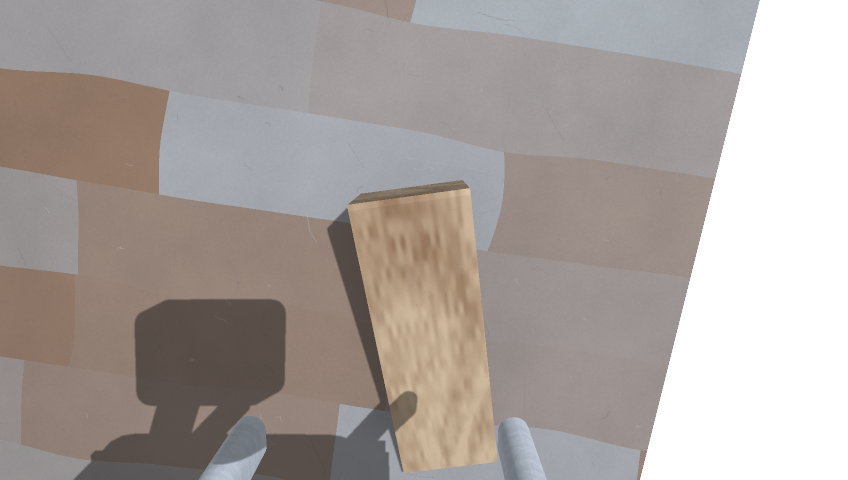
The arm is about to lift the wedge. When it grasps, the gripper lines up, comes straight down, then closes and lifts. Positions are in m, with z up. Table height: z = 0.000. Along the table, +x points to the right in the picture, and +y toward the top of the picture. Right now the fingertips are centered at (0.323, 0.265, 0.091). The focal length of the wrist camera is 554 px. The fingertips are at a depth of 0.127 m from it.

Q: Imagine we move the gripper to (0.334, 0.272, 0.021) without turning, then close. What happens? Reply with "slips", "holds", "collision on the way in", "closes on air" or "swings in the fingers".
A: holds

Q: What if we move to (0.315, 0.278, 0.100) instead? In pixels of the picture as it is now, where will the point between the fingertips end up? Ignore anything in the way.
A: (341, 400)

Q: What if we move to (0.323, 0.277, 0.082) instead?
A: (384, 371)

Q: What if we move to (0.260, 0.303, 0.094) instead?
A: (85, 276)

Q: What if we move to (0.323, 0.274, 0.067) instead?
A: (388, 358)
